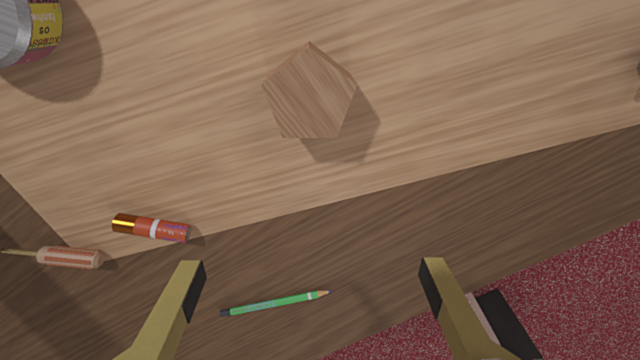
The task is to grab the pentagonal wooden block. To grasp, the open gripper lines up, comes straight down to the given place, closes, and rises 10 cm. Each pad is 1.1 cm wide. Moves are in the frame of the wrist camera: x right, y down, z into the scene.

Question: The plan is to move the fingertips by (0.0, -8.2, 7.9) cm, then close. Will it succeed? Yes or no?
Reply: Yes

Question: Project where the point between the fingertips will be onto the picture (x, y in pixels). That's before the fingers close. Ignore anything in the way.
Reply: (315, 120)

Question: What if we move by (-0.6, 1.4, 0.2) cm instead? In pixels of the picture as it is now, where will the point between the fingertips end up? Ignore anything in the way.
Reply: (300, 296)

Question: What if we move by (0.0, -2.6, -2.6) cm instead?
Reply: (311, 215)

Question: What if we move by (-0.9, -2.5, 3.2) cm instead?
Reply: (298, 205)
